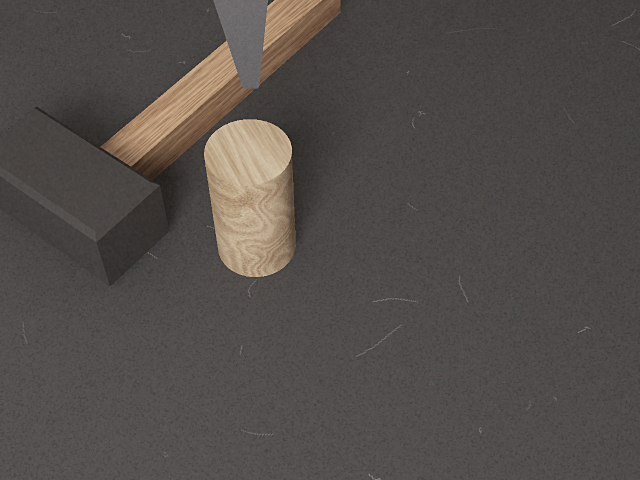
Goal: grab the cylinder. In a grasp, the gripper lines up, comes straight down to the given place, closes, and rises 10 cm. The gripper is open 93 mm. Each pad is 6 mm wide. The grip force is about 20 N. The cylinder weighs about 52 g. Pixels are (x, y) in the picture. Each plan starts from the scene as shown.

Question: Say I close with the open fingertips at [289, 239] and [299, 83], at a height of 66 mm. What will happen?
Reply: It slips out as the fingers close.

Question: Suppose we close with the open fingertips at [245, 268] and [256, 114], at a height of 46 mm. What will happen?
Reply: It's held firmly, and lifts cleanly.

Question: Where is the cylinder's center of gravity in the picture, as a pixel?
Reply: [252, 200]

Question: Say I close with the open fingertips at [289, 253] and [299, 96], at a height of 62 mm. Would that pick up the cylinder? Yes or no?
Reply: No

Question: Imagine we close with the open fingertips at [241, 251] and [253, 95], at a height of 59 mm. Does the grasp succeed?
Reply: Yes.

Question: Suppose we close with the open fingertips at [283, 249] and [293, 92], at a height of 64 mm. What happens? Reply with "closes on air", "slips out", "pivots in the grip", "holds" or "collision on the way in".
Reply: slips out

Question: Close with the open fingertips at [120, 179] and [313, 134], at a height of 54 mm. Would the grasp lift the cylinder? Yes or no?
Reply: No

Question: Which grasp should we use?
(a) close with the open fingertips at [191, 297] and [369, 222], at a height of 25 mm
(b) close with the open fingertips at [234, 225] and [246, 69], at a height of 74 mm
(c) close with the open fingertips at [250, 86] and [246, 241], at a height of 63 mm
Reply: (c)

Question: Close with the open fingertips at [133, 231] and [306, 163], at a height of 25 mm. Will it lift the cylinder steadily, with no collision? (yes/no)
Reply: no

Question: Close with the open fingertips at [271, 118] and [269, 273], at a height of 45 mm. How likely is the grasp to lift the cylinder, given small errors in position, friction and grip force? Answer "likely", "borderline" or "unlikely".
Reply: likely
